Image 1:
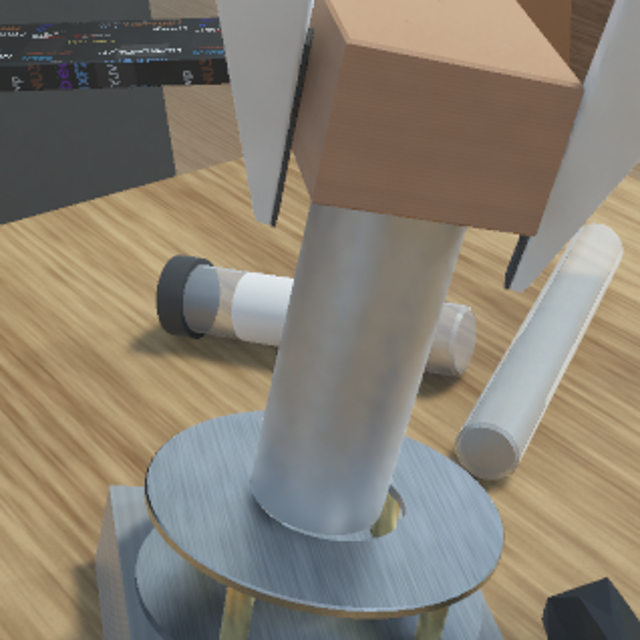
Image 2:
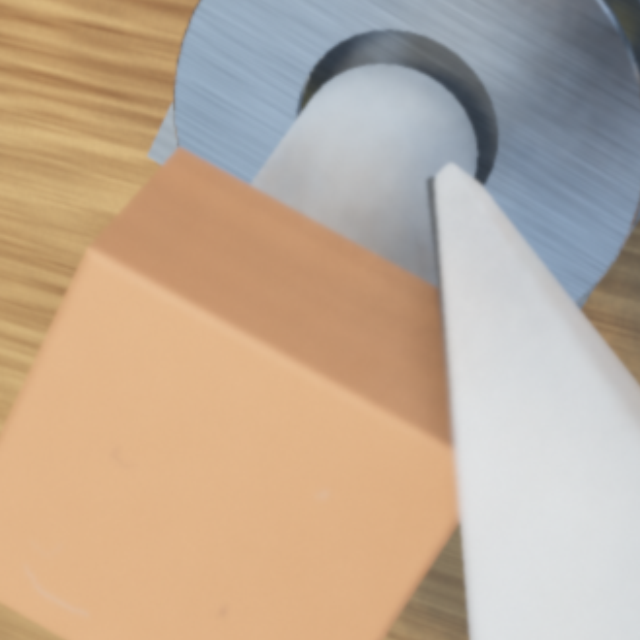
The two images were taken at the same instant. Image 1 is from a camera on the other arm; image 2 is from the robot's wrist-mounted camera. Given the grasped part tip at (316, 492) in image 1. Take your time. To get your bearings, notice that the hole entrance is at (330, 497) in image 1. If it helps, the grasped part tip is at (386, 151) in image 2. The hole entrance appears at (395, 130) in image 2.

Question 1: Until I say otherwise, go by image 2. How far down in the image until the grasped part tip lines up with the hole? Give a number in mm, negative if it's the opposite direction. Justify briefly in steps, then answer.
Tip at (386, 151), hole at (395, 130)
Gap along the axis ≈ 1.3 mm
Pushed straight in, it lands at (388, 148)
Its miss has a component of 18.7 px down in the image
Scale that way ≈ 6.86 px/mm
Offset = 18.7 / 6.86 = 2.7 mm
So: -2.7
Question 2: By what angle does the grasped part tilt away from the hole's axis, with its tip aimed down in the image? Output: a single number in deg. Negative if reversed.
0
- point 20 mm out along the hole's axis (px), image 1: (348, 402)
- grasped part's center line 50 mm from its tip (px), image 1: (380, 245)
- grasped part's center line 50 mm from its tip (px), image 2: (301, 318)
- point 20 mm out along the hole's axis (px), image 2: (353, 181)
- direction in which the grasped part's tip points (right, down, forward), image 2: [0.22, -0.30, 0.93]
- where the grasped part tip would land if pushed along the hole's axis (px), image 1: (315, 498)
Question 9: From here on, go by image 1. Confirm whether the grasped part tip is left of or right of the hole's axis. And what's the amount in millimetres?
left, 2.6 mm
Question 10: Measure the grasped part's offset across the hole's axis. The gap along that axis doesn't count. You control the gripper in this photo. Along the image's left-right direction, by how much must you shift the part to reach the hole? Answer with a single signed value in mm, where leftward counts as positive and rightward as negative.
-2.6 mm
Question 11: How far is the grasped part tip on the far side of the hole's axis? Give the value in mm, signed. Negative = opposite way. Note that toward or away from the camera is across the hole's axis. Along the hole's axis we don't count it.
-1.2
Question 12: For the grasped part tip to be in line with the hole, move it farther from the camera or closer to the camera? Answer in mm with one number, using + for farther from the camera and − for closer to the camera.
1.2
